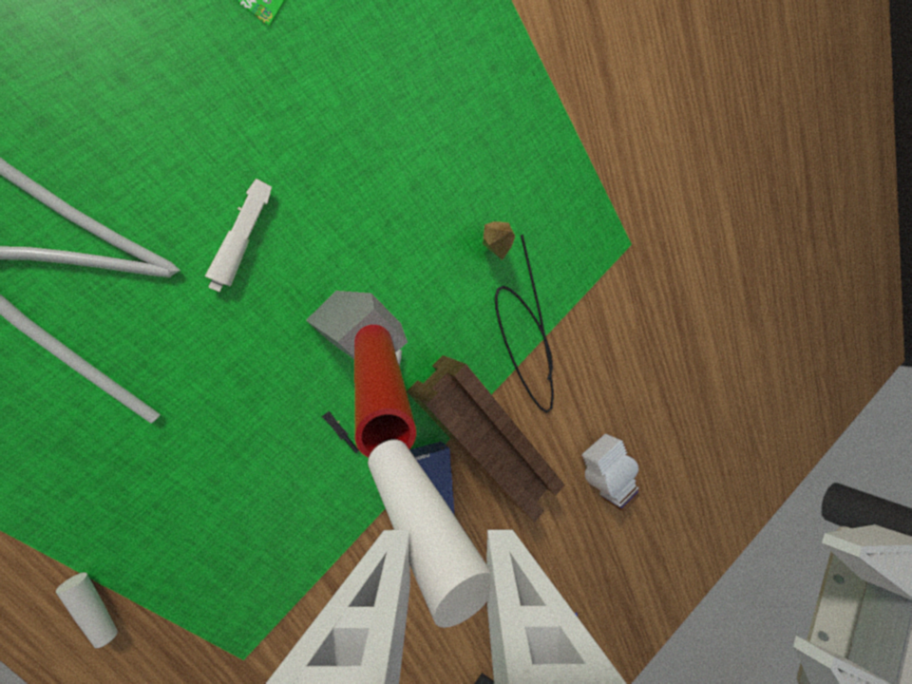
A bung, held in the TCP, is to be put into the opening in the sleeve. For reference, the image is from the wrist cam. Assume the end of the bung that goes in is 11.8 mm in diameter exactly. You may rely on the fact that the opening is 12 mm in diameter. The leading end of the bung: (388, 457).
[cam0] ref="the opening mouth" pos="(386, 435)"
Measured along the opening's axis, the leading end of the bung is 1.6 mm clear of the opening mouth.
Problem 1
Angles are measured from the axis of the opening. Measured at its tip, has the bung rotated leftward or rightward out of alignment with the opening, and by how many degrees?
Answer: Leftward, 15°
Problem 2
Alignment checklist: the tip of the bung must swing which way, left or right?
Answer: right
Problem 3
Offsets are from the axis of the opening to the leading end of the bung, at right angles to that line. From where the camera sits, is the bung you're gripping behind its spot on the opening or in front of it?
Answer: Behind
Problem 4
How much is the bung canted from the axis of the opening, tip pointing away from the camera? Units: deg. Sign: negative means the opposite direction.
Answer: -8
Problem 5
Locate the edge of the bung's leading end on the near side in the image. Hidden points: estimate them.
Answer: (386, 441)
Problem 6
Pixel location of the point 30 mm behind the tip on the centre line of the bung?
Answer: (442, 556)
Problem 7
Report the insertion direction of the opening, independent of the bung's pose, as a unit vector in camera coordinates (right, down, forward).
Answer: [-0.25, -0.33, 0.91]
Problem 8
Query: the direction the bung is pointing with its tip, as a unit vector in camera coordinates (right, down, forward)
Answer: [-0.49, -0.41, 0.77]
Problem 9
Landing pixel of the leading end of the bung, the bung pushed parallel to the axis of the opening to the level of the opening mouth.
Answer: (387, 453)
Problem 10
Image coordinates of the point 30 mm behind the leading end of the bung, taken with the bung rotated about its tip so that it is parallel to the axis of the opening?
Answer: (401, 555)
